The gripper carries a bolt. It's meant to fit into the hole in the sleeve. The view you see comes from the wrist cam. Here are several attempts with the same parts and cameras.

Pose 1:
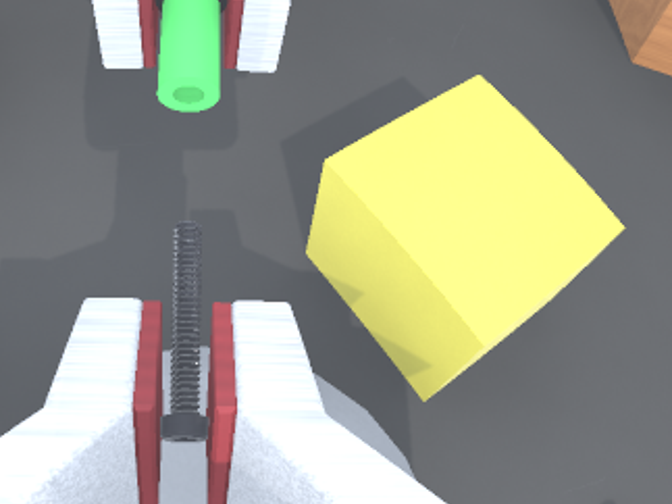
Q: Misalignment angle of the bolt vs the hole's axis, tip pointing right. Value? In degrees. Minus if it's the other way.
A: 0
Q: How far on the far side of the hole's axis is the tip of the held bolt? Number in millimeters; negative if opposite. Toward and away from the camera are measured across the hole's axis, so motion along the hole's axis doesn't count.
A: -4.1
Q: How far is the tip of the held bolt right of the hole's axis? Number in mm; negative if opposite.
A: 0.4

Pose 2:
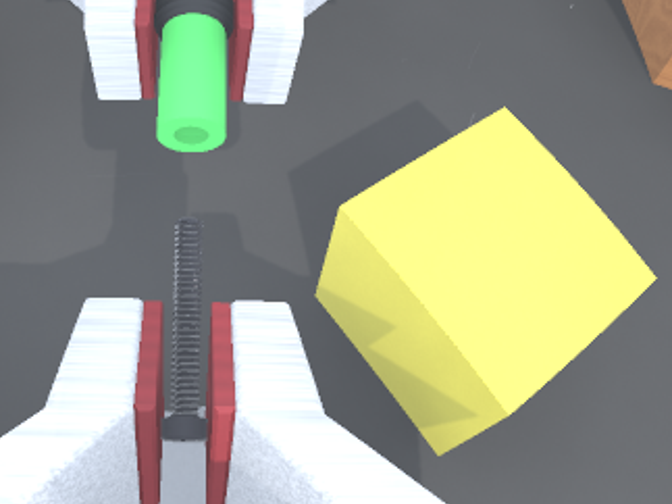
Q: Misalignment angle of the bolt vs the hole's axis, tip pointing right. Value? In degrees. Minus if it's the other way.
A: 0
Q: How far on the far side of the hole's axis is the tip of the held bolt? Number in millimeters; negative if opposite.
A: 0.0
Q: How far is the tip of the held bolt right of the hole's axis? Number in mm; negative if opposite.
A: 0.0

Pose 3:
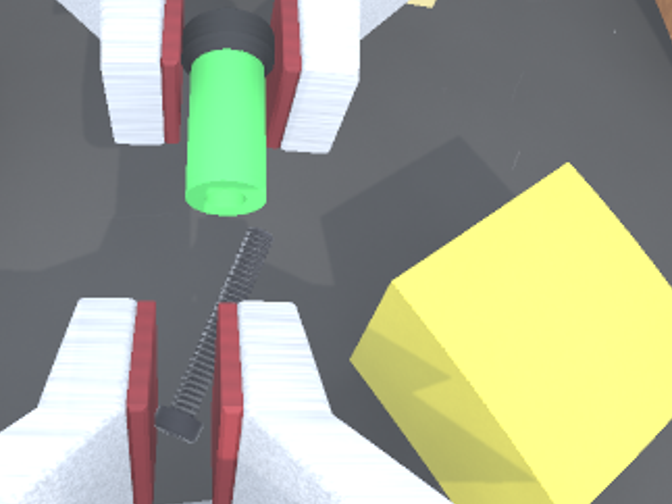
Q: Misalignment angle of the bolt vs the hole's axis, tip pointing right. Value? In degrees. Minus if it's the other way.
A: 22
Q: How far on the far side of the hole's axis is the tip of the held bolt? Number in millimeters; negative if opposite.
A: 9.3
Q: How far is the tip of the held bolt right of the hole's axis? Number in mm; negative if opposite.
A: 4.6
